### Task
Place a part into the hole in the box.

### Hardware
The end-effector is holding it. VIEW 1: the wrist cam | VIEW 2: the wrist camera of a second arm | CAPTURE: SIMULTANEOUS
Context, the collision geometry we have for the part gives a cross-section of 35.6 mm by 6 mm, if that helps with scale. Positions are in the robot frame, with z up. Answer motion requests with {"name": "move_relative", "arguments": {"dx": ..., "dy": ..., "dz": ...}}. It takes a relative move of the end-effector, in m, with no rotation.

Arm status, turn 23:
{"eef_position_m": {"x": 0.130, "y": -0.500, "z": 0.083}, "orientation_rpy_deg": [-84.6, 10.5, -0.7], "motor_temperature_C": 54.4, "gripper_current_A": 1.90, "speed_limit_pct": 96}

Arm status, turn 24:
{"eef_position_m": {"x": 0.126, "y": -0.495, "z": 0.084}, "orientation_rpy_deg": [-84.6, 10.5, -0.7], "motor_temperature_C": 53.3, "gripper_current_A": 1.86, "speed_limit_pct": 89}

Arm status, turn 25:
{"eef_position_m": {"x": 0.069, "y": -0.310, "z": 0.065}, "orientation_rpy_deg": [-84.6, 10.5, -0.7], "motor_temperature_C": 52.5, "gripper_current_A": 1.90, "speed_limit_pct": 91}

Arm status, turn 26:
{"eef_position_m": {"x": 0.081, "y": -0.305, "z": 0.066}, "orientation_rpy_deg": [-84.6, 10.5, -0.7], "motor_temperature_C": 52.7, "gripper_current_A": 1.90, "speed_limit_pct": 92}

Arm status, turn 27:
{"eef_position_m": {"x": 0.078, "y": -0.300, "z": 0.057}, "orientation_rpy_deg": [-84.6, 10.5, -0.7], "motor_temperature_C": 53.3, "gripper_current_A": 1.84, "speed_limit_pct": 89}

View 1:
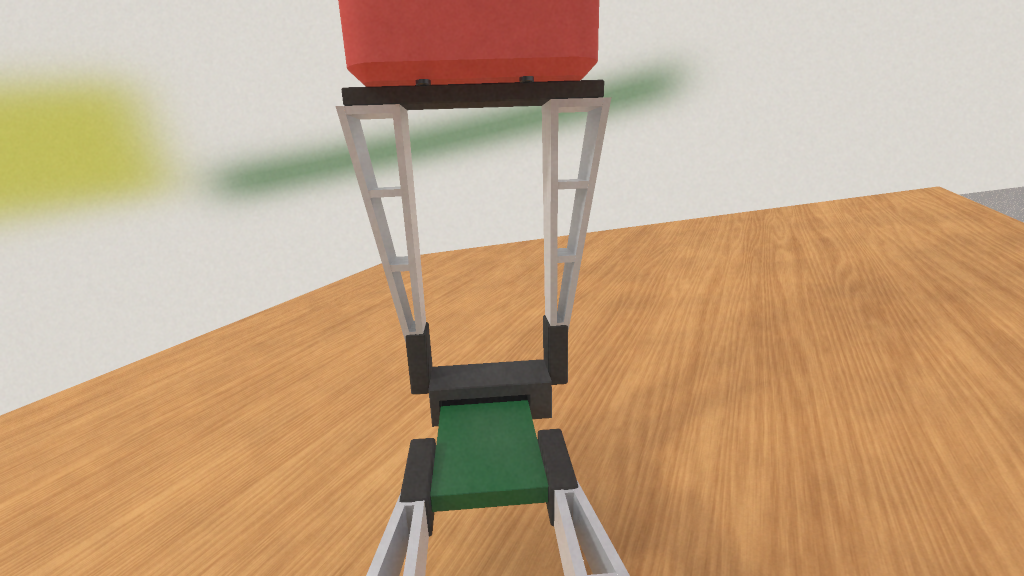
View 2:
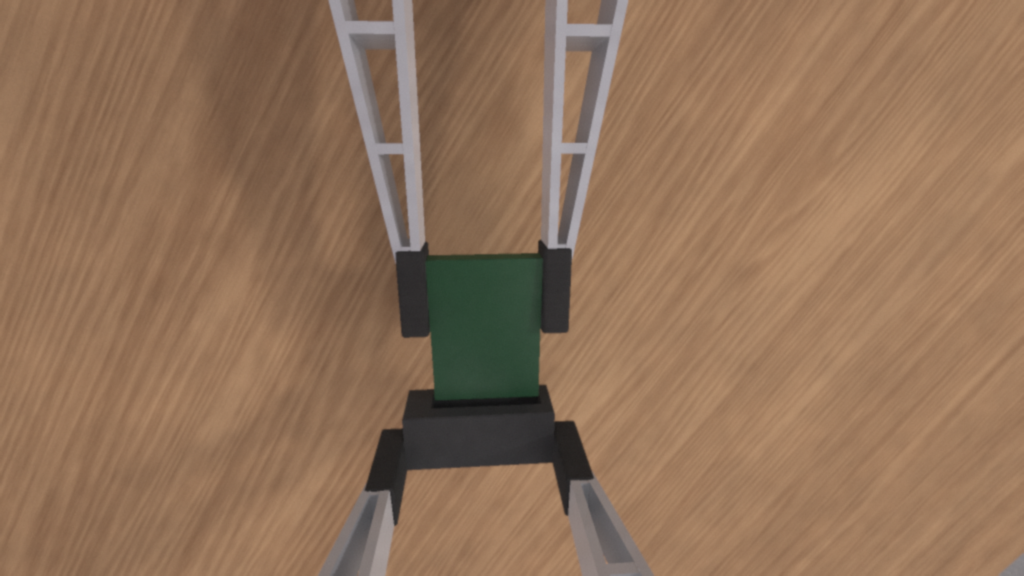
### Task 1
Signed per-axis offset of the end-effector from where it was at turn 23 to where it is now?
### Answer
{"x": -0.052, "y": 0.200, "z": -0.026}

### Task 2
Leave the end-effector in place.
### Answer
{"name": "move_relative", "arguments": {"dx": 0.000, "dy": 0.000, "dz": 0.000}}
